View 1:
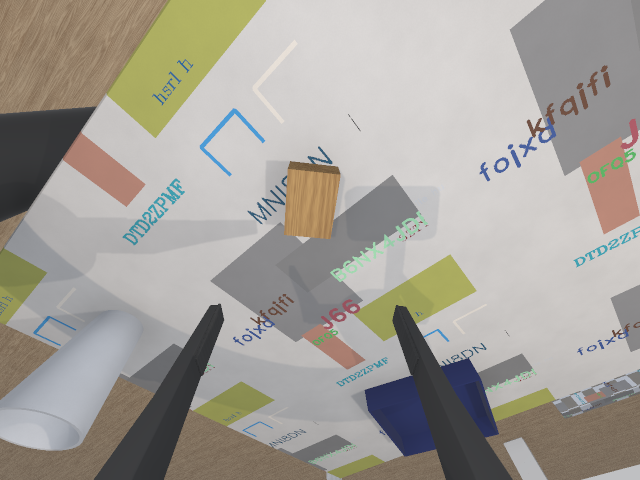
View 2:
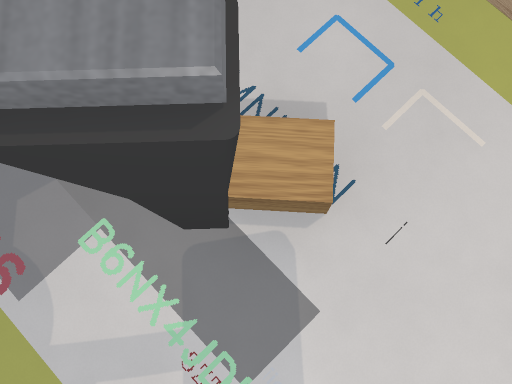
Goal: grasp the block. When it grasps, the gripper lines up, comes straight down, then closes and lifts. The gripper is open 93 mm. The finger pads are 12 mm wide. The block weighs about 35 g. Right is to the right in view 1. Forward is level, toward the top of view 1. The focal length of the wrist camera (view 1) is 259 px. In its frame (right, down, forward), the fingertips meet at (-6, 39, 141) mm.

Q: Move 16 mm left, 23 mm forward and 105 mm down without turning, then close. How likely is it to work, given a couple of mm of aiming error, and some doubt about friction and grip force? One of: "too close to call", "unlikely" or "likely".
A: likely

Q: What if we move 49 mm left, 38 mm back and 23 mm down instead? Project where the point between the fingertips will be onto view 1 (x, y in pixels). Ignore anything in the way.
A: (240, 328)

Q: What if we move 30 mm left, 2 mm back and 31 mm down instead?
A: (263, 279)
